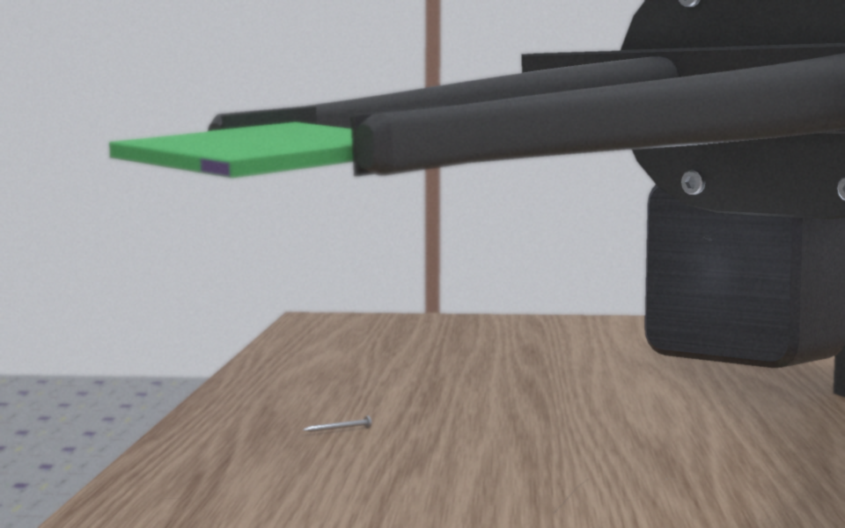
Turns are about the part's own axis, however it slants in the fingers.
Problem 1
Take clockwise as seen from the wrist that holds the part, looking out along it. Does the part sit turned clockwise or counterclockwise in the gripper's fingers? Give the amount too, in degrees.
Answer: counterclockwise, 4.4°

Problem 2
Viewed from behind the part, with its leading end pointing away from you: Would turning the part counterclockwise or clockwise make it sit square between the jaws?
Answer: clockwise

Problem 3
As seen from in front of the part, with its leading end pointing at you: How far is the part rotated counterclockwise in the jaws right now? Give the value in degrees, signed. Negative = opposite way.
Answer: -4.4

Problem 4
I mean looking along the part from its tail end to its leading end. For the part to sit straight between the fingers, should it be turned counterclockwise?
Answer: no
